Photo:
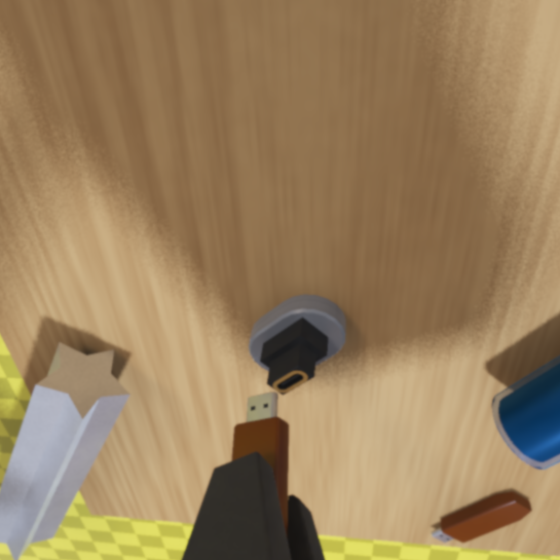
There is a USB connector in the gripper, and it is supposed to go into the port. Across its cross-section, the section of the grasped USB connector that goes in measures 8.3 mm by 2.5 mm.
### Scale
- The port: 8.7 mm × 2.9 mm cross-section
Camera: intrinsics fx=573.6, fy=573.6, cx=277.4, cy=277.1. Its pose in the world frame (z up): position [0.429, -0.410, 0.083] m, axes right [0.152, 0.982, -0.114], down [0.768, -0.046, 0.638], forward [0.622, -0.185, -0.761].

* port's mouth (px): [290, 381]
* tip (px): [262, 395]
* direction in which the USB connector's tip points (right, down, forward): [0.03, -0.83, 0.56]
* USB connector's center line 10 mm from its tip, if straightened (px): [257, 430]
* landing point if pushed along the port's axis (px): [267, 368]
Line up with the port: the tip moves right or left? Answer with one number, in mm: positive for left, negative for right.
-6
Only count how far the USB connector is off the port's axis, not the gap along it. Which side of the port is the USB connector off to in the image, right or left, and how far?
Left, 6 mm
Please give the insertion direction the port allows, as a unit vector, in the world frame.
[0.00, 0.00, -1.00]
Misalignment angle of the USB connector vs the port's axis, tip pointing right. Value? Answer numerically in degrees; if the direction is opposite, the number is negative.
-6
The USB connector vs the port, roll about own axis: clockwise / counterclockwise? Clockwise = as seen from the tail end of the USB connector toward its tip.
clockwise
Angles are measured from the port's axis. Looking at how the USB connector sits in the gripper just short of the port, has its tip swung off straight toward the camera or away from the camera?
Its tip has swung 15° toward the camera.
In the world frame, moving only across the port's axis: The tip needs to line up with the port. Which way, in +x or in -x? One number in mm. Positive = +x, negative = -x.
5
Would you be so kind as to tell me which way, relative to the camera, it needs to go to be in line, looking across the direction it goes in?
Away from the camera
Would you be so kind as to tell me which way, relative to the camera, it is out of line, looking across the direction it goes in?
Toward the camera
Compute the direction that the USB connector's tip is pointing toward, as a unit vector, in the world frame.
[-0.28, -0.04, -0.96]
